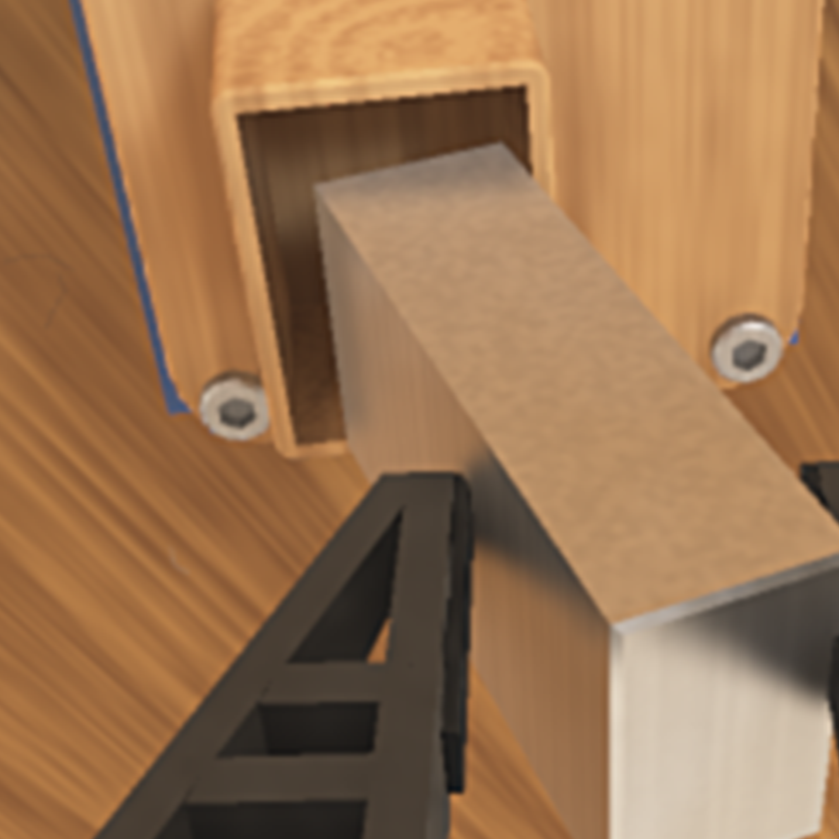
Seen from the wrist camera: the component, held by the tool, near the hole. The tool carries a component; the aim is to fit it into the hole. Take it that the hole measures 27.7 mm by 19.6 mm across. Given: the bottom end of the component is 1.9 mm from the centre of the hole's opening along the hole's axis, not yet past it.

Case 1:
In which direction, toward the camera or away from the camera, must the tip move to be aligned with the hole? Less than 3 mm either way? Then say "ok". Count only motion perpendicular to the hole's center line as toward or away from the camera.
ok
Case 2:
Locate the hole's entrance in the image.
(403, 277)
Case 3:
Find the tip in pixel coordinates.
(419, 297)
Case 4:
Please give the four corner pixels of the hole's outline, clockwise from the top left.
(234, 113), (527, 84), (546, 417), (295, 446)
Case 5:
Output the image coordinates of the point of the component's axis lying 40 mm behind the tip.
(666, 650)
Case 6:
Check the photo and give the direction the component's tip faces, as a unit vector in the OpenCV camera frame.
[-0.40, -0.61, 0.68]
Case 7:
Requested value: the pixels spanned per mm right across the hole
13.9
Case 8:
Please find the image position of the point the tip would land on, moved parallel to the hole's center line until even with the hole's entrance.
(417, 283)
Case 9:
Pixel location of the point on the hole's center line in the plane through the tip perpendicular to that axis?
(405, 291)
